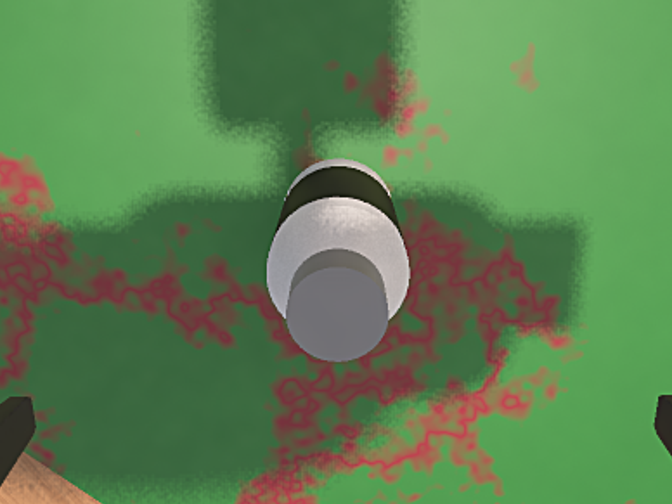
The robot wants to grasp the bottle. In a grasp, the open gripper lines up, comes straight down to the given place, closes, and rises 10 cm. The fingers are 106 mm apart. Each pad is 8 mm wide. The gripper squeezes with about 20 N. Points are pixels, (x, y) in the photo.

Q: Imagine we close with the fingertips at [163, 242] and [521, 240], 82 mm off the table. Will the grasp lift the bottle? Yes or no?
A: No
